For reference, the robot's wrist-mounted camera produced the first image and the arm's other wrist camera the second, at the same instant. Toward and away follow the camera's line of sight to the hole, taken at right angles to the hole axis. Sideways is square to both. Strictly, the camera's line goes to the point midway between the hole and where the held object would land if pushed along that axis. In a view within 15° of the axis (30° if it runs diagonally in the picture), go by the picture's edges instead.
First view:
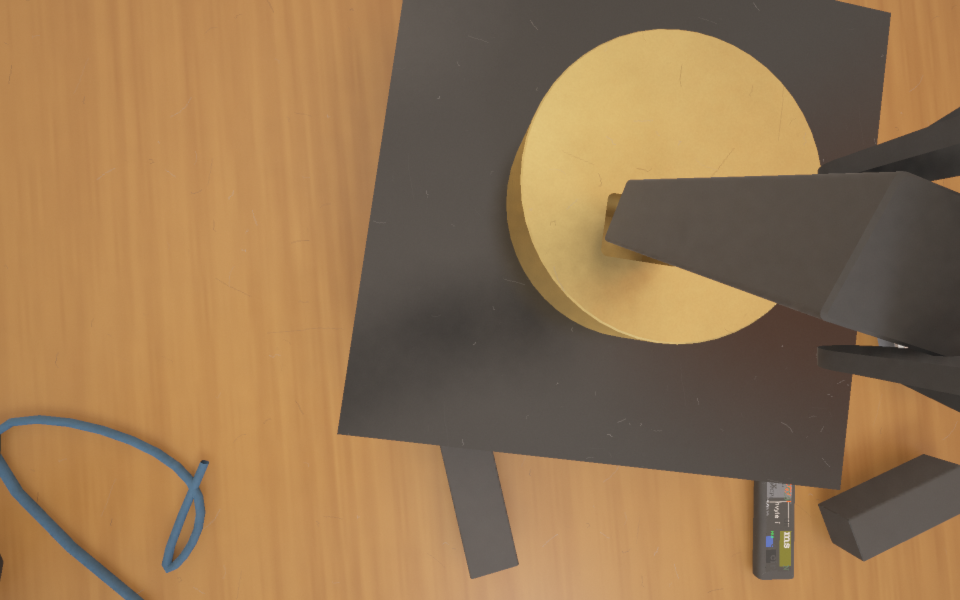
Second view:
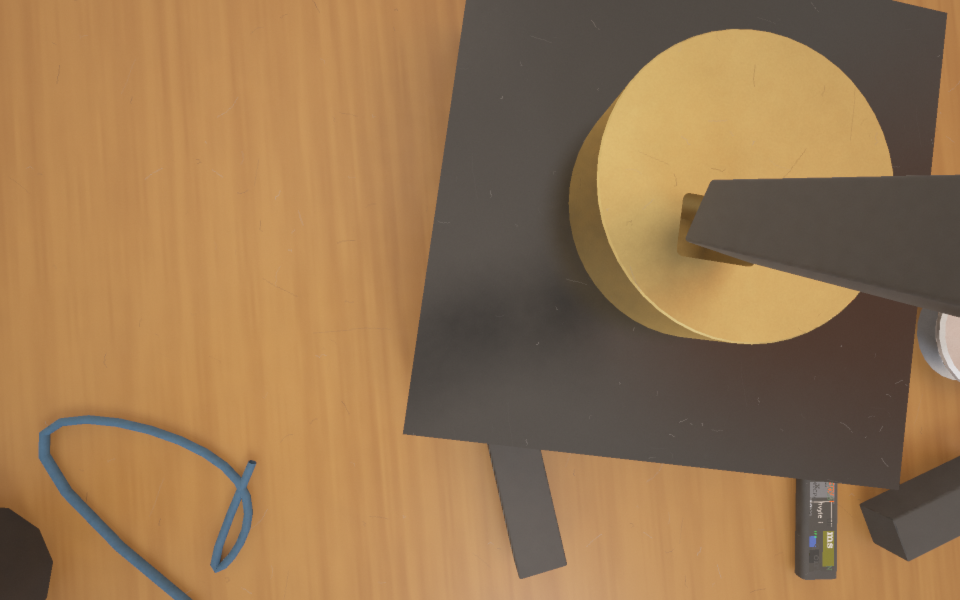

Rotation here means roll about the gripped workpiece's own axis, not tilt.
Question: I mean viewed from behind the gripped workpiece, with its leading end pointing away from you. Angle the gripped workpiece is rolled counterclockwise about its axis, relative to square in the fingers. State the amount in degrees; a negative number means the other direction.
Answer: -17
